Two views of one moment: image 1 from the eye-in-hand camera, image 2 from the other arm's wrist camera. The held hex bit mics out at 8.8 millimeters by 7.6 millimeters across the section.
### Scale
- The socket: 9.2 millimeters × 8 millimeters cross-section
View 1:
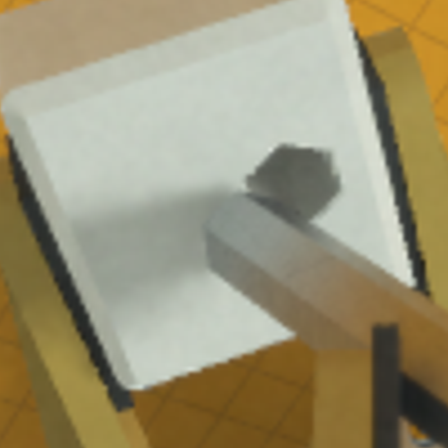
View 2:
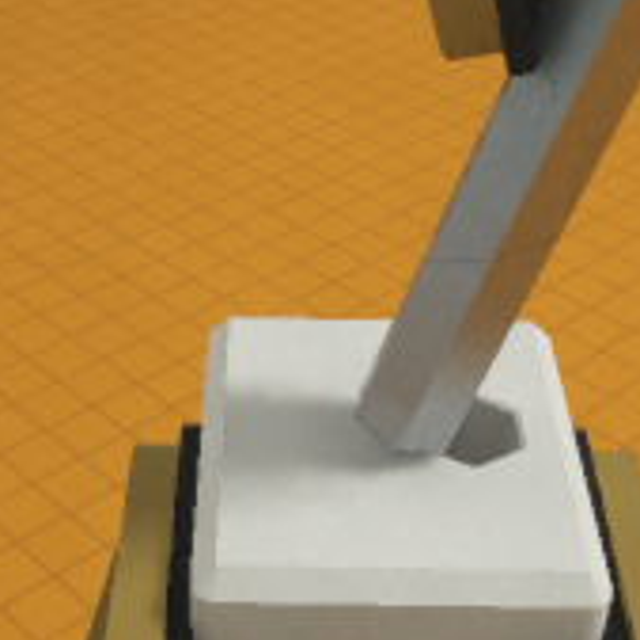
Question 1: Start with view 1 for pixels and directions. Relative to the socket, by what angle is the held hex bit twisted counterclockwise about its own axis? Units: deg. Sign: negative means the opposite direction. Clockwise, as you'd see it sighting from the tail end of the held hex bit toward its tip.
-11

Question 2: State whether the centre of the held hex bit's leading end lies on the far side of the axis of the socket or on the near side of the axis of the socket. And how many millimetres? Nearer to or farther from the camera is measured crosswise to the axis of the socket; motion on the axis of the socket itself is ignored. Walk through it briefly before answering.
View 1: tip at (240, 232), socket at (293, 187)
View 2: tip at (399, 426), socket at (469, 427)
Let g be the gap along the axis, d the offset away from view 1's camera, and s the offset to the right in view 1
s ≈ -5.9 mm
In view 1 it looks 1.8 mm out along the axis: 0.56 g + 0.83 d + 0.03 s = 1.8
In view 2 it looks -0.6 mm out along the axis: 0.79 g - 0.6 d + 0.15 s = -0.6
Solving: g = 1.4 mm, d = 1.4 mm
Answer: far side, 1.4 mm

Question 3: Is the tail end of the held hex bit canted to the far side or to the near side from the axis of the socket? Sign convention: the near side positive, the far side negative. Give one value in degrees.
4

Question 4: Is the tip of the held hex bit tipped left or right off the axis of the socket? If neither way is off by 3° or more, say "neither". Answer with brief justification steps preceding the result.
Tip at (240, 232)
30 mm back along its center line: (427, 364)
If it were straight, that would be at (319, 446)
The difference has a component of 130.8 px right
At about 13.17 px/mm, that's 130.8 / 13.17 = 9.9 mm
Its tail end leans asin(9.9 / 30) = 19° that way, so its tip points left
Answer: left
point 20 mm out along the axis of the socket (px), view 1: (348, 316)
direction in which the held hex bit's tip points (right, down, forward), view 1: [-0.55, -0.41, 0.73]
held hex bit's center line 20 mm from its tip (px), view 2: (511, 200)
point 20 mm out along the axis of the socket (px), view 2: (500, 203)
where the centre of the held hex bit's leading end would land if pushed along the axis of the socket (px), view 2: (398, 440)
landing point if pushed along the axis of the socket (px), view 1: (237, 223)

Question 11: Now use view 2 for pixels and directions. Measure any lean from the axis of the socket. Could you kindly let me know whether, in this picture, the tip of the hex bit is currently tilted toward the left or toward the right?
The tip is tilted toward the left.

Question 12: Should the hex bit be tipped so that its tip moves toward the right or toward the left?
Its tip should move toward the right.
